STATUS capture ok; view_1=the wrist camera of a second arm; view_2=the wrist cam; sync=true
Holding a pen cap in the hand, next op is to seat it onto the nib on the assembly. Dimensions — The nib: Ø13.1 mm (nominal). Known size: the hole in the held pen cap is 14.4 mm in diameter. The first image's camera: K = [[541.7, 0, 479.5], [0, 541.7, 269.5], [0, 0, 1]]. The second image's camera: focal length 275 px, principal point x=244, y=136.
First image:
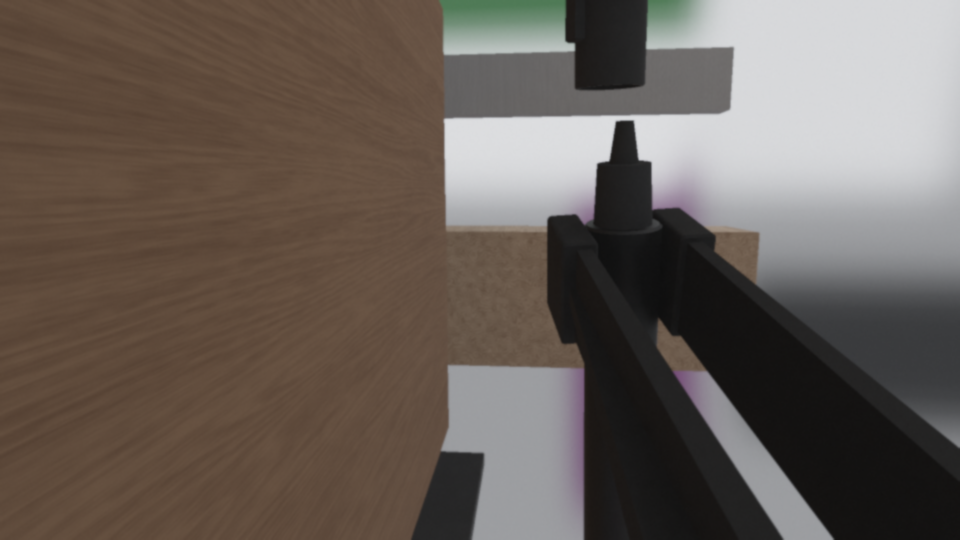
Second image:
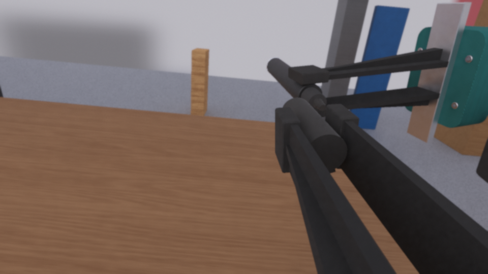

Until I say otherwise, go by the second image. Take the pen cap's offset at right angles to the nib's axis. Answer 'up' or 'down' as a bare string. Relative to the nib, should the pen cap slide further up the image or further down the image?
down
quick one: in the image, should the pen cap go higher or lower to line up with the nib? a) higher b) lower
b
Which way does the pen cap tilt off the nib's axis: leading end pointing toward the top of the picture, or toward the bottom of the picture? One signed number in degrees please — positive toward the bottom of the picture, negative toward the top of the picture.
1
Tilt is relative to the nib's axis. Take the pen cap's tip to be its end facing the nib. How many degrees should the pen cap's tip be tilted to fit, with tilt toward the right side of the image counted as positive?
-3°
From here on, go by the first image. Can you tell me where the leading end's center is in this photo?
x=609, y=87
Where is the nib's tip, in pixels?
x=624, y=120
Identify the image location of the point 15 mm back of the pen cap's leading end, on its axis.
x=610, y=21
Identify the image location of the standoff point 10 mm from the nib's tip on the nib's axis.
x=625, y=70
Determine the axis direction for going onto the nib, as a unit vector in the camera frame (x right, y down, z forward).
[0.06, 0.95, 0.30]
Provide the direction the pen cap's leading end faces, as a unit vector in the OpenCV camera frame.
[0.04, 0.97, 0.24]
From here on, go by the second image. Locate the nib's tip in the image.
x=323, y=107
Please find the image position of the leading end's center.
x=295, y=111
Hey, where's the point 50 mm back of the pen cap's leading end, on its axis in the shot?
x=325, y=152
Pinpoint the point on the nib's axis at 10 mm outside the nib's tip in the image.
x=329, y=113
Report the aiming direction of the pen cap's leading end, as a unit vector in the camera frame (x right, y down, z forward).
[-0.06, -0.41, 0.91]
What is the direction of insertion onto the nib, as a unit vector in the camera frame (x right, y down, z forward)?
[-0.12, -0.42, 0.90]
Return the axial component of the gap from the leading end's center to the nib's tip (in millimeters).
7 mm
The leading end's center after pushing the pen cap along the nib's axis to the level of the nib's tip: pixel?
x=292, y=107
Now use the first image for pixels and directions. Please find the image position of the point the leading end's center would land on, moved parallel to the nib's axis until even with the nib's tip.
x=608, y=117
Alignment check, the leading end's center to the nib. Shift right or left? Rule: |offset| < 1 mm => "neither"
right
